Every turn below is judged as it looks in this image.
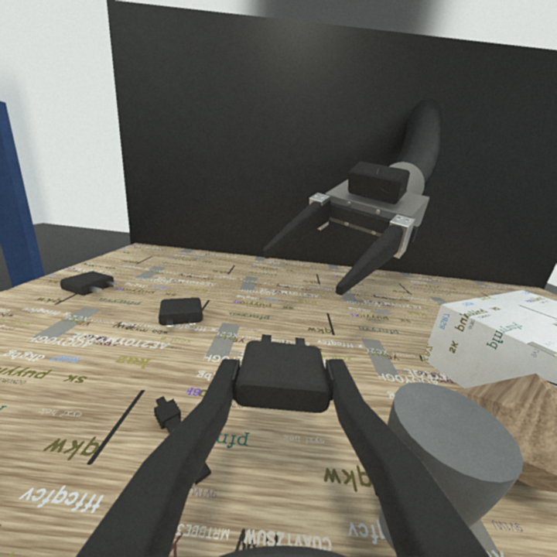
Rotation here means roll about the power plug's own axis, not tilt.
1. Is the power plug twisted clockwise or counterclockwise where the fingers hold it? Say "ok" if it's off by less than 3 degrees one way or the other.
Clockwise

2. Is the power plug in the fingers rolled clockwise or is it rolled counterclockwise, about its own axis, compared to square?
Clockwise
